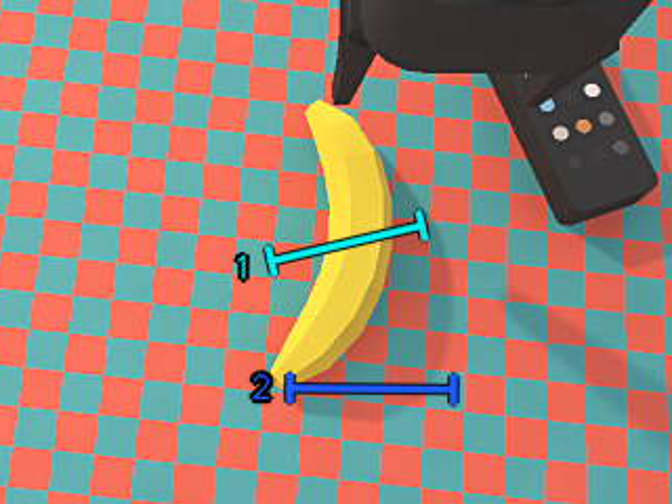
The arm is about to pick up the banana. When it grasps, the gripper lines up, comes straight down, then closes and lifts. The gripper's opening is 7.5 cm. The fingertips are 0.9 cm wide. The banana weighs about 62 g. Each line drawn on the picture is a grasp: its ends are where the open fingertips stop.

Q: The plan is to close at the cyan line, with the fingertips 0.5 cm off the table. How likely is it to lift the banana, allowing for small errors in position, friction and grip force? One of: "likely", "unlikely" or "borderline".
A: likely
